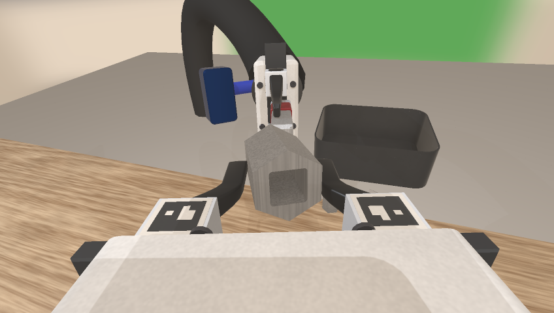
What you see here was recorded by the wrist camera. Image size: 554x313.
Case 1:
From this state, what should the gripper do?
Tilt the held adapter's back end 11° left and 3° to the far side, pivoting on its leading end. Shift the held adapter 0.57 cm right and 0.27 cm to the far side. Then guide it straight on.
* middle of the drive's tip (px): x=282, y=136
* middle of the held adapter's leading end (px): x=271, y=152
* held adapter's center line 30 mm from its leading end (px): x=285, y=181
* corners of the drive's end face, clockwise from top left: x=272, y=127, x=291, y=127, x=291, y=144, x=273, y=145
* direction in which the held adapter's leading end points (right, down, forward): [-0.19, -0.36, 0.91]
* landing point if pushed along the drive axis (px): x=272, y=131
